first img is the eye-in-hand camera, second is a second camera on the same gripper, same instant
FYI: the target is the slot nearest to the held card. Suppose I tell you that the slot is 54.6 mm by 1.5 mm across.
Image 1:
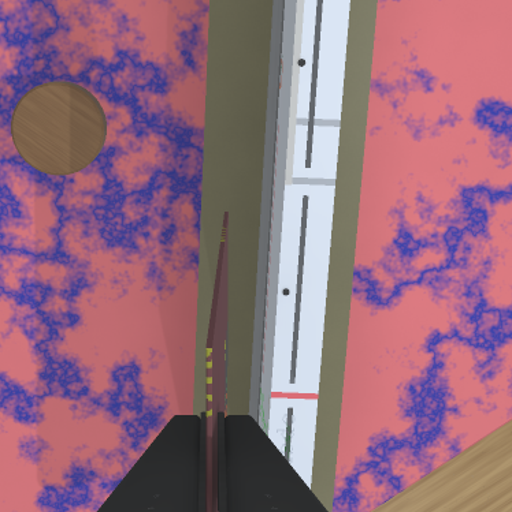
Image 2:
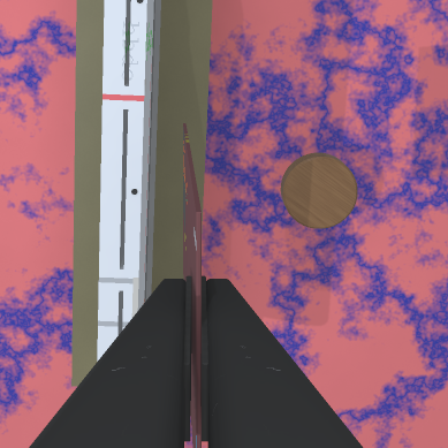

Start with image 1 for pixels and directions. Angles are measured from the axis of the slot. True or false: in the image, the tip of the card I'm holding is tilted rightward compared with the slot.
True
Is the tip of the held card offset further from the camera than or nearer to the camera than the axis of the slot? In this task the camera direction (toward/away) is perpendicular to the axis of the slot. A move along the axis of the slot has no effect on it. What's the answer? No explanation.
nearer
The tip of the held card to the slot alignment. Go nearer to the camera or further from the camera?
further
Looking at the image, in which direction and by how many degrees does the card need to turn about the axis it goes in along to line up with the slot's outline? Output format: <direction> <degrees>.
clockwise 2
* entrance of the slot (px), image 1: [298, 292]
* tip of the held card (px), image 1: [226, 316]
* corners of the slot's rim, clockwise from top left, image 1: [302, 198], [308, 198], [295, 380], [289, 380]
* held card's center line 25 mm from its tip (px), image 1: [222, 355]
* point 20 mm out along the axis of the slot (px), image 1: [307, 317]
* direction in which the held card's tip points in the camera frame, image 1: [0.05, -0.24, 0.97]
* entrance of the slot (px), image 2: [123, 191]
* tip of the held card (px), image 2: [184, 211]
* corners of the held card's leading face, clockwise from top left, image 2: [182, 127], [185, 127], [186, 292], [183, 292]
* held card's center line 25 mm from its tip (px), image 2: [187, 240]
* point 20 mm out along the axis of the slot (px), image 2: [116, 209]
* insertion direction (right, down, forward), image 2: [0.00, -0.17, 0.99]
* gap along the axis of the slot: 20.6 mm
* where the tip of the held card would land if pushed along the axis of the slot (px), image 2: [185, 192]
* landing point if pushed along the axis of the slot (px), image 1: [224, 290]
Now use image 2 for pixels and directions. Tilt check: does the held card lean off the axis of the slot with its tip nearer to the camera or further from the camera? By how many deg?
1° further
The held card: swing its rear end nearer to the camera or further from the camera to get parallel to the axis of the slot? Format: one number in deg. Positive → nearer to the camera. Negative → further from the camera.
-1
